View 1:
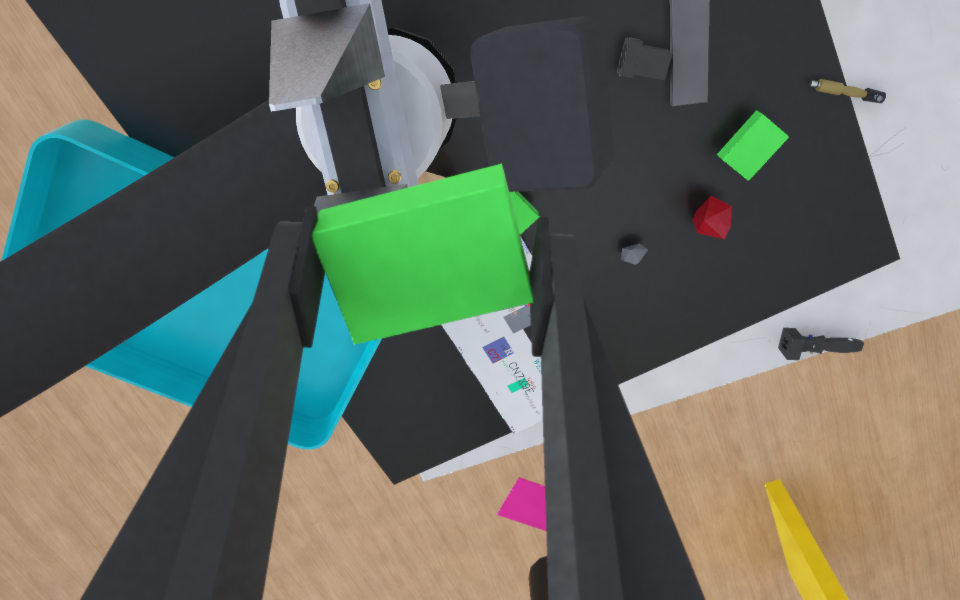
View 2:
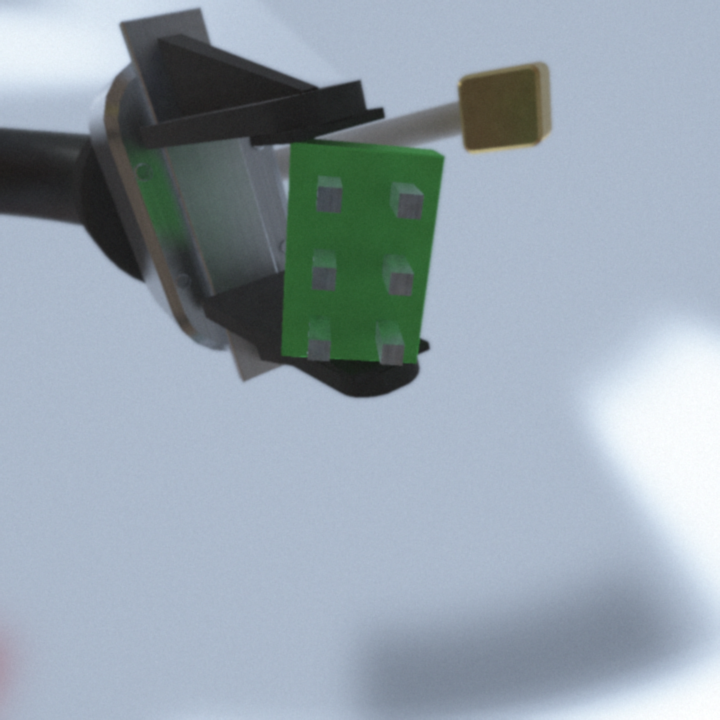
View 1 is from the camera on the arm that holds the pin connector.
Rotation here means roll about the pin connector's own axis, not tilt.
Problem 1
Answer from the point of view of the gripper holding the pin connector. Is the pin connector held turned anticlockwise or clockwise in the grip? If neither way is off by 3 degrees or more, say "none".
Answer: Anticlockwise
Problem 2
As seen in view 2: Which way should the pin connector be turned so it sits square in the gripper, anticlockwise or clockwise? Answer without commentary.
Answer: Anticlockwise
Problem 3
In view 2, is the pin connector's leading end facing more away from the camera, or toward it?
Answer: Toward
